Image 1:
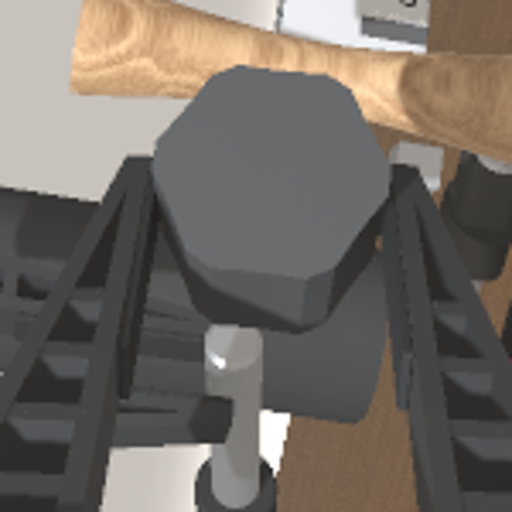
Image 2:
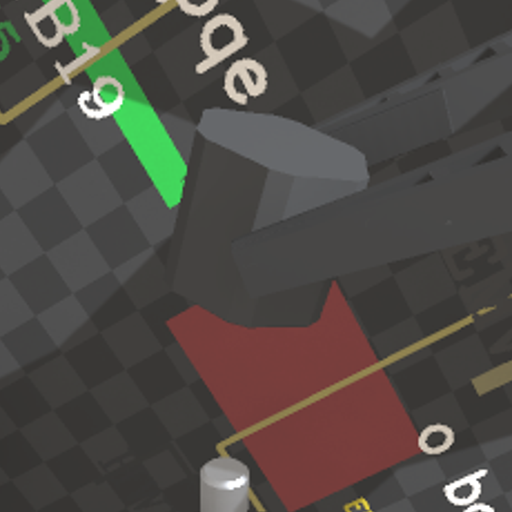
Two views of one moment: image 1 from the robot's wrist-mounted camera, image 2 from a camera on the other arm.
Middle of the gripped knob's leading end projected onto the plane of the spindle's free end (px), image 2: (237, 453)
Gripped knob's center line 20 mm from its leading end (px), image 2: (281, 153)
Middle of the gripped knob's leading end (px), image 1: (268, 235)
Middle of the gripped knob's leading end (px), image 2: (243, 287)
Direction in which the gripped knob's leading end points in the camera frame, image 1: [0.01, 0.45, 0.89]
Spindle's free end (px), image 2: (224, 469)
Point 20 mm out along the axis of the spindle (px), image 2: (227, 365)

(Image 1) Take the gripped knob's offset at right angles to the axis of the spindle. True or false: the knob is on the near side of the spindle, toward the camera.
True

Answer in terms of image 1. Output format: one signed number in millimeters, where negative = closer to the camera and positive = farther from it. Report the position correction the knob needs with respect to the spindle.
2
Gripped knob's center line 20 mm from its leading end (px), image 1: (271, 172)
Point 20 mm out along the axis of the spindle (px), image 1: (232, 265)

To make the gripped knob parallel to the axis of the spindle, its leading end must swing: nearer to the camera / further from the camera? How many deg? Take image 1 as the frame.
Nearer, 13°

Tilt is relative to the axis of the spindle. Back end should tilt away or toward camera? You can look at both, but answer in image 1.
away
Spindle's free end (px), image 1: (233, 340)
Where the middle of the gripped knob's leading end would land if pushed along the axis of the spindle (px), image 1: (265, 355)

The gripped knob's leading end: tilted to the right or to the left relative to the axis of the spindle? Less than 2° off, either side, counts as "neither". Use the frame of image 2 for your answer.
Left

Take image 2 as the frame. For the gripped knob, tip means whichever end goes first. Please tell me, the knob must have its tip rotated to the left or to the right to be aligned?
To the right.
